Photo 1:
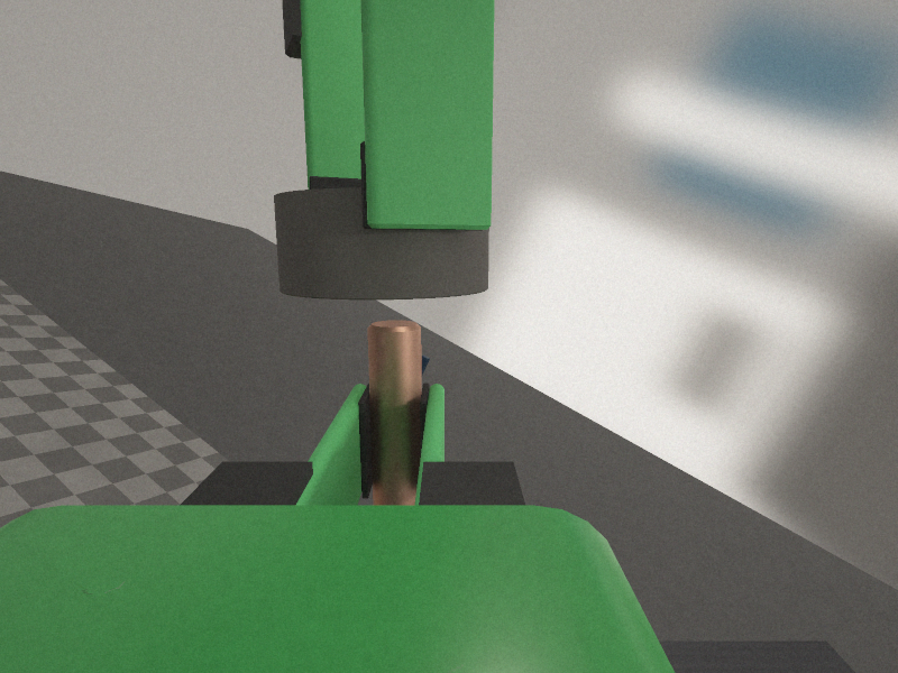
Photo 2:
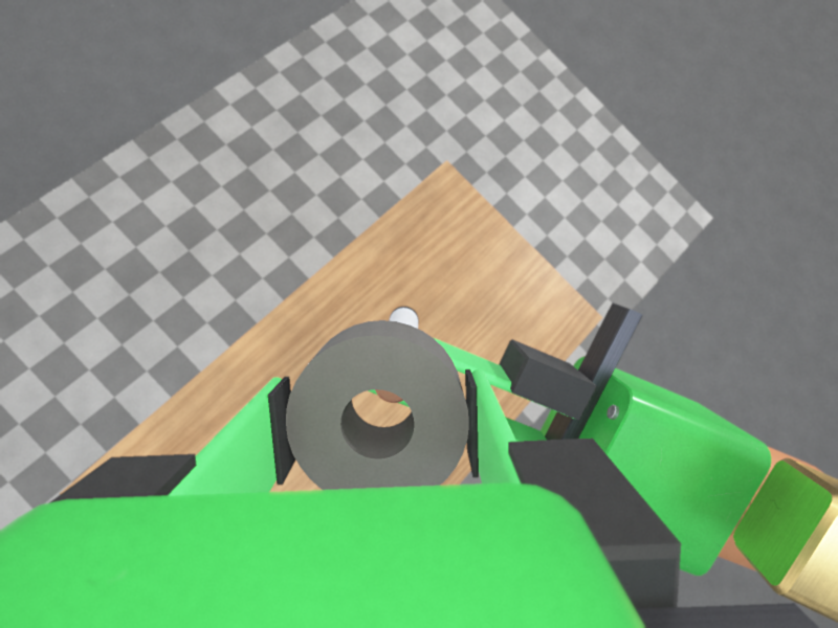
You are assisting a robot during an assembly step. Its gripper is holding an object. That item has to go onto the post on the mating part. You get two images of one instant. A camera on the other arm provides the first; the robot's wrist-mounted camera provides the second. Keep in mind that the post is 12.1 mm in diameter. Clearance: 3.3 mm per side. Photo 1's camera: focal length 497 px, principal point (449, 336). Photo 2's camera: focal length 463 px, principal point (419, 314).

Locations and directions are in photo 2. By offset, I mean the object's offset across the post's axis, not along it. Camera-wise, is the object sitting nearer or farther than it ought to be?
farther
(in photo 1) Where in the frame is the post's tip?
(394, 323)
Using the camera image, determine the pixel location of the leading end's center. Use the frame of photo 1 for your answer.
(386, 288)
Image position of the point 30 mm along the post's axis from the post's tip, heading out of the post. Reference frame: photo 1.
(391, 186)
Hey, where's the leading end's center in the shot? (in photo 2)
(383, 397)
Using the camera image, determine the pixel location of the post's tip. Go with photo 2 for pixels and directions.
(393, 385)
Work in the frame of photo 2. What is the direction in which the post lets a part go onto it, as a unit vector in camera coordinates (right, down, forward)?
[0.00, -0.18, 0.98]
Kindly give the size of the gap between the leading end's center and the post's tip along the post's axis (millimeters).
7.7
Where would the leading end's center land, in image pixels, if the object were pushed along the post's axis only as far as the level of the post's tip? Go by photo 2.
(385, 388)
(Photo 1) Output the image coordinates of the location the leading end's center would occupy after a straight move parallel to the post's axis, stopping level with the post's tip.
(387, 322)
